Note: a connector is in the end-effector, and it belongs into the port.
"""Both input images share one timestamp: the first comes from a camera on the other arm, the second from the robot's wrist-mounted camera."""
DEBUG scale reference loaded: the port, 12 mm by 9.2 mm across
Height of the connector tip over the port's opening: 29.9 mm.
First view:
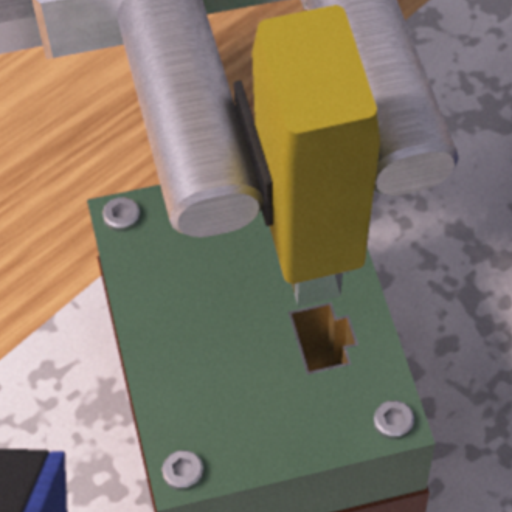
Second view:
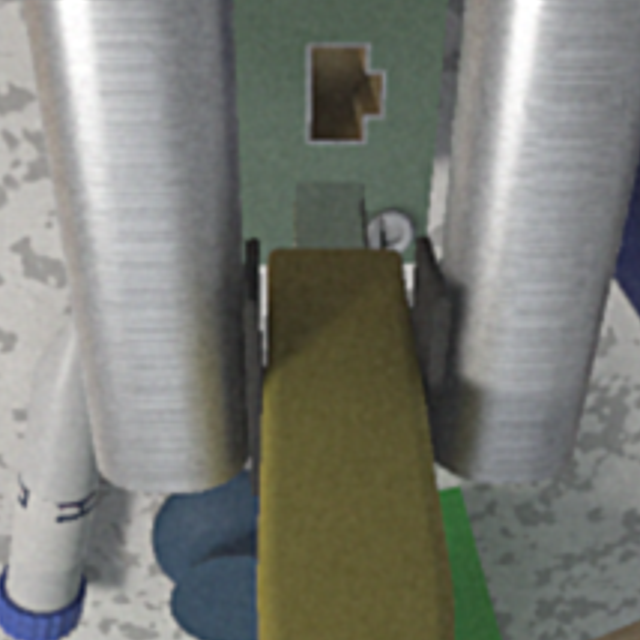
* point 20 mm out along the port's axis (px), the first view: (320, 275)
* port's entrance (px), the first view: (319, 337)
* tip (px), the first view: (309, 267)
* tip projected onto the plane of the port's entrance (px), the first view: (308, 363)
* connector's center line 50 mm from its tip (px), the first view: (315, 91)
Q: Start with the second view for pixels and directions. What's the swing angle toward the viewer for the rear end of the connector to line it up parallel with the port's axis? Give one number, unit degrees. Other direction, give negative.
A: 8
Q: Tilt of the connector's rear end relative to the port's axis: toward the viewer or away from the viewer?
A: away
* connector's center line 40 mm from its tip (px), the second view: (344, 544)
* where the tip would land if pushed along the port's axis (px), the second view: (313, 128)
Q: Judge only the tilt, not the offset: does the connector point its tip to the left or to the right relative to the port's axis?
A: right
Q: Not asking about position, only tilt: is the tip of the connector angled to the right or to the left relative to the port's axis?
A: right
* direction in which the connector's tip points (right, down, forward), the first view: [-0.03, 0.38, 0.93]
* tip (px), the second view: (327, 229)
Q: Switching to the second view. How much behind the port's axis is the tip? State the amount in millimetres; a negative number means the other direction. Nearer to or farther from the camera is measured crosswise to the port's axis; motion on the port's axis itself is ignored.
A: 3.7
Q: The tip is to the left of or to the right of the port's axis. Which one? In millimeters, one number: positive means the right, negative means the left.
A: -3.9
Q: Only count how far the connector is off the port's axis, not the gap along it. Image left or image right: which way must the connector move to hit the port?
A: Image right
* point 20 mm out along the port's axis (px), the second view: (350, 152)
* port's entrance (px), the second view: (337, 95)
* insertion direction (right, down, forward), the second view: [-0.06, -0.57, 0.82]
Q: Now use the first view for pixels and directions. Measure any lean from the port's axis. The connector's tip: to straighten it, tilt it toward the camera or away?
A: Toward, by 8°.
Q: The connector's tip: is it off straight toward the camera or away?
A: Away, by 8°.
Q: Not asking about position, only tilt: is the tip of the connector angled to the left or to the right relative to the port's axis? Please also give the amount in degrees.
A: left, 1 deg
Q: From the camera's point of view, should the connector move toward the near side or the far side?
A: Toward the far side.
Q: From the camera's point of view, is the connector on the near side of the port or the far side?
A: The near side.
